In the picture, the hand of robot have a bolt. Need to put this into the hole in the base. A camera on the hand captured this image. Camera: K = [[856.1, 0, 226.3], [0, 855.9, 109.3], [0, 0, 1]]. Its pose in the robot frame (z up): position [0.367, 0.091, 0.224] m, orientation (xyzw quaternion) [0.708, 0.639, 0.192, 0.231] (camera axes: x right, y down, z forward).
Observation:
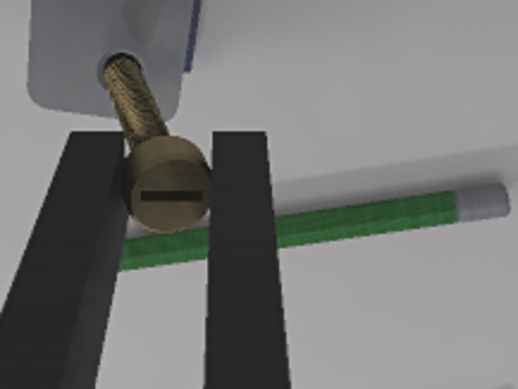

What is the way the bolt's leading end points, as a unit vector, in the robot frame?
[0.10, -0.30, -0.95]
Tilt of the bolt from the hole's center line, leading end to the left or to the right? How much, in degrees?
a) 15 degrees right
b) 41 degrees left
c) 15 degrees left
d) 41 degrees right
c
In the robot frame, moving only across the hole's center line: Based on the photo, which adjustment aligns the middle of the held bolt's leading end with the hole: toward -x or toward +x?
+x
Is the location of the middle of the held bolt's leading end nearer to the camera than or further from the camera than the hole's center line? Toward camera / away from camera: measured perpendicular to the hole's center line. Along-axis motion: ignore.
nearer
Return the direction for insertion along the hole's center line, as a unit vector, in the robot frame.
[0.14, -0.04, -0.99]
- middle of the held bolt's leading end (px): (122, 75)
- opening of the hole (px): (122, 73)
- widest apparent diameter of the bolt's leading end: 36 px
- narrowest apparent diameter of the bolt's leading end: 32 px
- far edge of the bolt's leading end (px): (118, 91)
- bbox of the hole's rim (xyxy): [102, 55, 141, 90]
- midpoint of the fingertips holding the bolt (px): (170, 172)
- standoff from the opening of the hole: 4 mm
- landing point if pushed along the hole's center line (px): (124, 68)
